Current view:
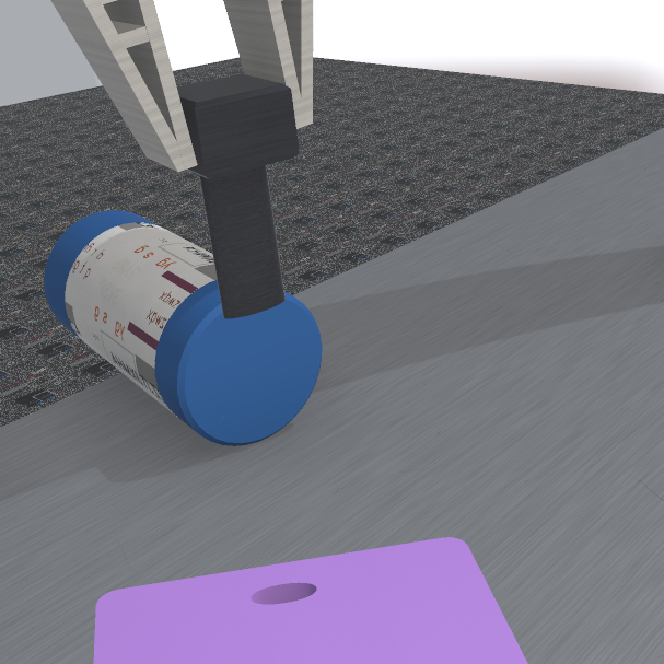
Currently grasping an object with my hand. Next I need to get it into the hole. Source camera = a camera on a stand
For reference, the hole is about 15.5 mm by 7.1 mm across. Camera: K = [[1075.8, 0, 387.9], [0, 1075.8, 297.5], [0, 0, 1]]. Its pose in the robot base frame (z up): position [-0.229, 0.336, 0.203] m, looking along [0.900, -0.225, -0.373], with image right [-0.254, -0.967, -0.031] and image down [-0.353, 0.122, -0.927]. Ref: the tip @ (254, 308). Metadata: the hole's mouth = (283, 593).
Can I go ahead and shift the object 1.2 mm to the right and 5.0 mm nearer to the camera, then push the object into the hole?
Not yet. That move goes the wrong way. Tilt the object's back end 3.8 deg to the right, pivoting on its tip. Roll it 20.7 deg clockwise, as seen from its back end. Shift the object 1.2 mm to the right and 5.0 mm further from the camera. Then slide it straight in.
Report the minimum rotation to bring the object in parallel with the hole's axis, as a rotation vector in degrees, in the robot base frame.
[4, 0, 0]
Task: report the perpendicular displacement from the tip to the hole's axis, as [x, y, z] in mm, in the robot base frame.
[4.9, -1.8, 0.0]
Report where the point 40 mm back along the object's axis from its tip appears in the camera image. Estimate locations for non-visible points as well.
(224, 112)
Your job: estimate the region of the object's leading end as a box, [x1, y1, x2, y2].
[223, 297, 285, 318]
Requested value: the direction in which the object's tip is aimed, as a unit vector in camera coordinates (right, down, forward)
[0.10, 0.92, 0.38]
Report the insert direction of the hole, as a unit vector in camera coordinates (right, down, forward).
[0.03, 0.93, 0.37]
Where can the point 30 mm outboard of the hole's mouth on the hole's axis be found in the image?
(274, 481)
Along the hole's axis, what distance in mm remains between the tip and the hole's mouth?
73.8 mm
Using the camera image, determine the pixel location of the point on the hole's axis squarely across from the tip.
(260, 298)
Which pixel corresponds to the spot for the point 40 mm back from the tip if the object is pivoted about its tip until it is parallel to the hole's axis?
(238, 111)
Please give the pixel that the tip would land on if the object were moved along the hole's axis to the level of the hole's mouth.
(279, 607)
